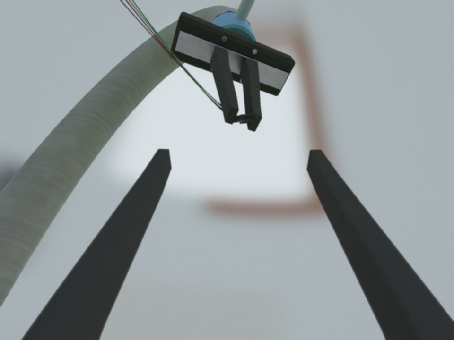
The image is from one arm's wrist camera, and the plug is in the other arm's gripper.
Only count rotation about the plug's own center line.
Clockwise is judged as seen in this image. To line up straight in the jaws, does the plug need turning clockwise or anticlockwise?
clockwise

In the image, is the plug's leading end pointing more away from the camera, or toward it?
toward

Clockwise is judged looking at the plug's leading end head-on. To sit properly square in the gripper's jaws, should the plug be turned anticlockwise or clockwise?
clockwise

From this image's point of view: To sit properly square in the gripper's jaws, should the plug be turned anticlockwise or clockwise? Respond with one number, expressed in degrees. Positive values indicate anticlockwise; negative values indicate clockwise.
-21

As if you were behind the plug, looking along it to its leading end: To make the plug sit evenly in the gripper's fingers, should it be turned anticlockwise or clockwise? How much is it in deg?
21 deg anticlockwise
